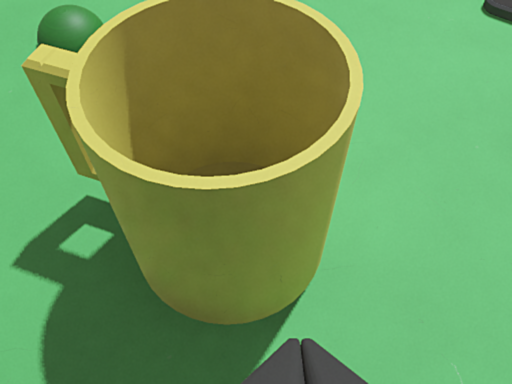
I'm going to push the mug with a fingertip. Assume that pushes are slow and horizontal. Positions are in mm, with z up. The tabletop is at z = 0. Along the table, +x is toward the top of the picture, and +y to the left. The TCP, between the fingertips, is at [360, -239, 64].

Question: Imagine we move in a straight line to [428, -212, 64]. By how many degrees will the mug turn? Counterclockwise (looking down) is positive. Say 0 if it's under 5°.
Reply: 0
